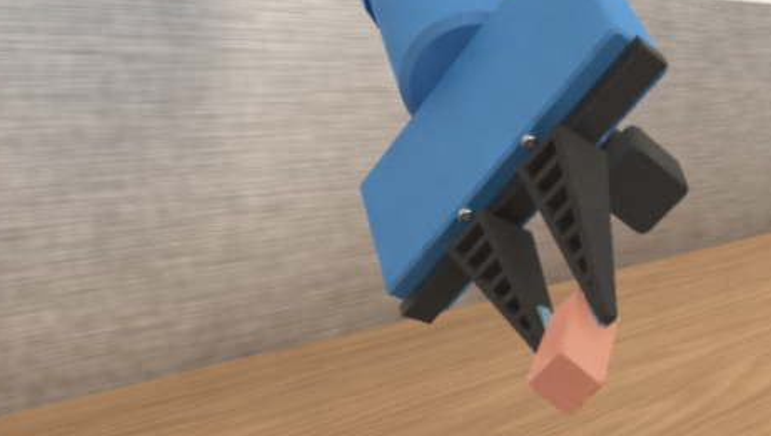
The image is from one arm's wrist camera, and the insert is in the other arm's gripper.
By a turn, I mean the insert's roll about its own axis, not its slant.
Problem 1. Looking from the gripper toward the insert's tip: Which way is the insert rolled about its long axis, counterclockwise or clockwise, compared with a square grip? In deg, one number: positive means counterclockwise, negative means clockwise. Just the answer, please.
-1
